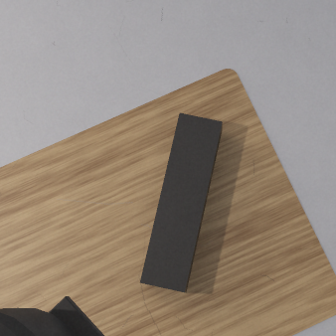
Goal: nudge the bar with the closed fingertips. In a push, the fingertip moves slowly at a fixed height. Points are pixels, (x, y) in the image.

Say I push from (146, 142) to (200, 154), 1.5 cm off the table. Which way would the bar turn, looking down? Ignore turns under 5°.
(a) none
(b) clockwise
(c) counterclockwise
b
